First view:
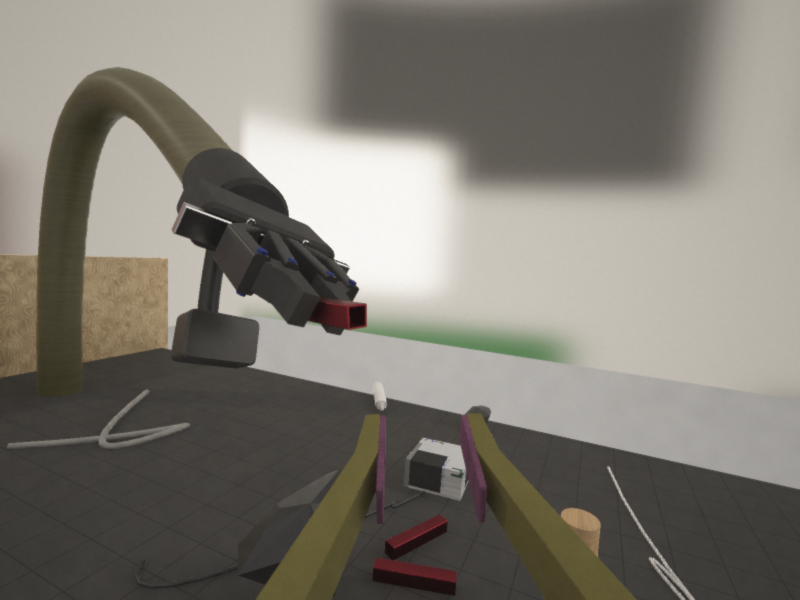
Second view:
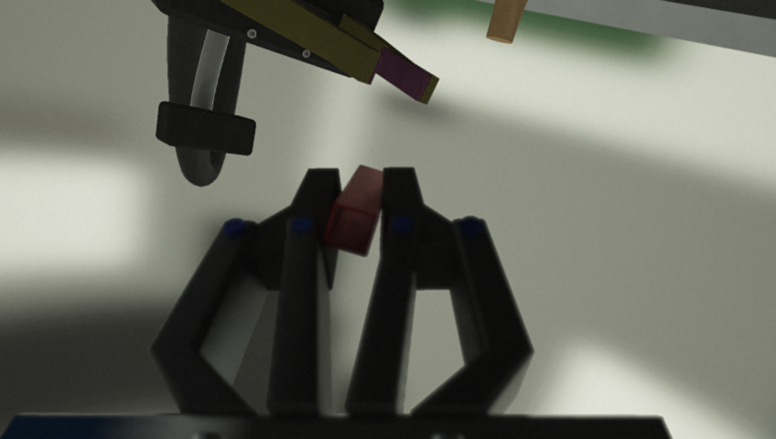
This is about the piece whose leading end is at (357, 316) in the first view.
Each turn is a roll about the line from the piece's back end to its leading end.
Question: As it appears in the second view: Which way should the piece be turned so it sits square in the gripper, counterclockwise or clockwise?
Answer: Counterclockwise
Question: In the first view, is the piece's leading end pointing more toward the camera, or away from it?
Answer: Toward
